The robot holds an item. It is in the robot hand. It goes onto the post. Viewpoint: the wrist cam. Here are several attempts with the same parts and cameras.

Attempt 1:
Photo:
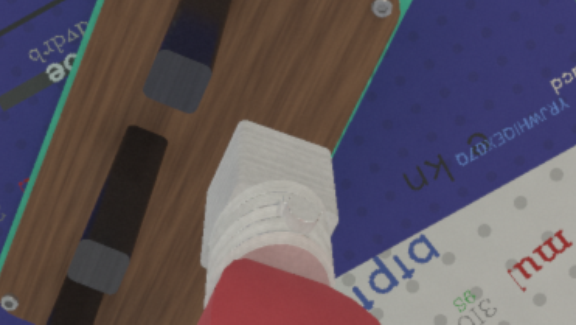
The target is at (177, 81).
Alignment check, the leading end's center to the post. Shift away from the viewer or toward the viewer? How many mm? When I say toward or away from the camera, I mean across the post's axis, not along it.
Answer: Toward, 5.1 mm

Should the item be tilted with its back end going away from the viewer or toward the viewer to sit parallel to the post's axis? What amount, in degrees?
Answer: Toward, 1°

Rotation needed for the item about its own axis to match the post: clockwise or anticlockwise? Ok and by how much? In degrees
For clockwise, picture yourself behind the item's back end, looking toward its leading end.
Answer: 0°

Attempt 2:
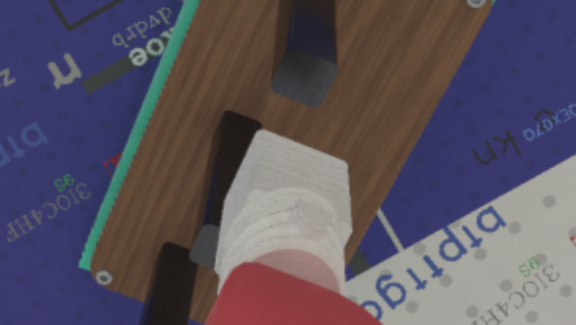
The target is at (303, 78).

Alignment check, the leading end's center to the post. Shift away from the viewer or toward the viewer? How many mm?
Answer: Toward, 7.3 mm

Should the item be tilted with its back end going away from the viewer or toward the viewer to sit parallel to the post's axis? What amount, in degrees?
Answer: Away, 3°

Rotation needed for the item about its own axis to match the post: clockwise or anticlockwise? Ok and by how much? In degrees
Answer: 0°

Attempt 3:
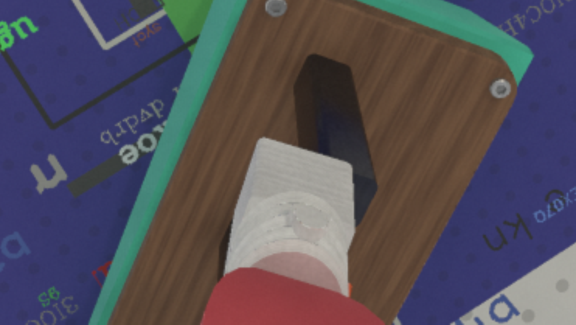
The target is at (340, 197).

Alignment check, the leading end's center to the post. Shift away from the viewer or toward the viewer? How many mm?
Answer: Away, 5.2 mm

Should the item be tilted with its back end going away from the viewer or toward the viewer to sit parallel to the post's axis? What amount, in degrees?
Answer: Away, 3°

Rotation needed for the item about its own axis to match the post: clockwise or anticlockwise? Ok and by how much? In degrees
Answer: Clockwise, 6°

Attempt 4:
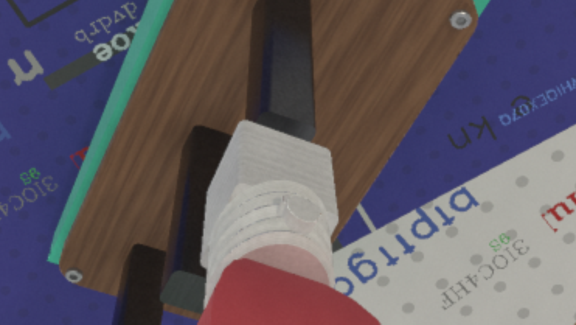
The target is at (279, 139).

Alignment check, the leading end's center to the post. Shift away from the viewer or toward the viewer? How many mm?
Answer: Away, 0.6 mm

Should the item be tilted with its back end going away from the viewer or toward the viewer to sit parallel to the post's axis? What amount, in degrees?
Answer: Away, 9°

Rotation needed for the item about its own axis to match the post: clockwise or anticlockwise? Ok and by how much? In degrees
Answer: Clockwise, 1°

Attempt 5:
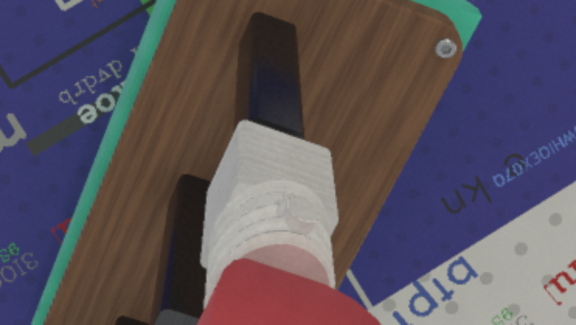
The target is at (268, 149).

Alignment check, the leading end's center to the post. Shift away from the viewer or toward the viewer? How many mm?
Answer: 0.0 mm

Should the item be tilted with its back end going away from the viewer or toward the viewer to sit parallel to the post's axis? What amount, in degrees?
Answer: 0°

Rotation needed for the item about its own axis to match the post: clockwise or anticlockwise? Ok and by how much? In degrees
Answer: 0°

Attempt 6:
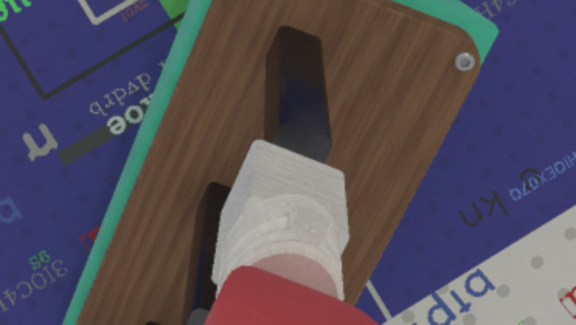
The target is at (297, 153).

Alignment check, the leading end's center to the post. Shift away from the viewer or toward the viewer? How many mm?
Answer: Away, 1.4 mm

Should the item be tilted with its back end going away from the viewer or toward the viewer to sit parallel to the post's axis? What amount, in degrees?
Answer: Away, 3°

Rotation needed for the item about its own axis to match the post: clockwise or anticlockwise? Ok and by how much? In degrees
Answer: 0°
